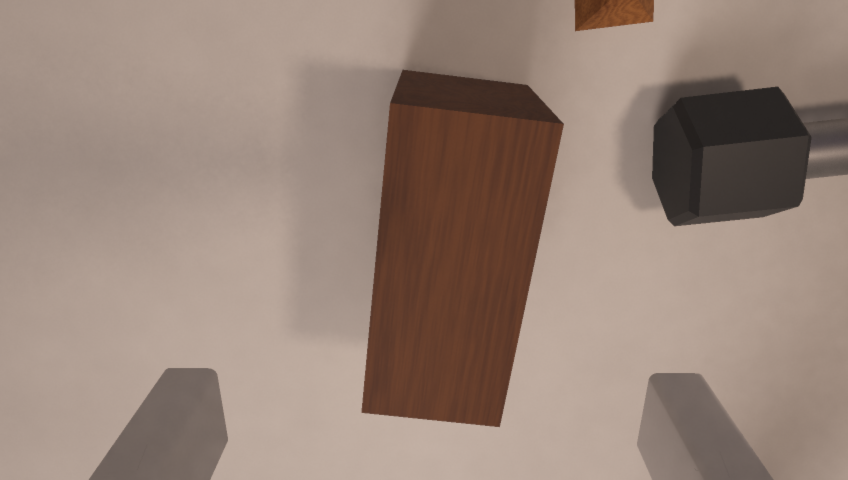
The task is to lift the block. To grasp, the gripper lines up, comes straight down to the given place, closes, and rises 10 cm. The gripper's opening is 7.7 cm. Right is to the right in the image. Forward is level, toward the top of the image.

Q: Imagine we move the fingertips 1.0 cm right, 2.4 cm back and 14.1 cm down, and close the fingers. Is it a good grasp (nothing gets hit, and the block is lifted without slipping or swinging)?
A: Yes
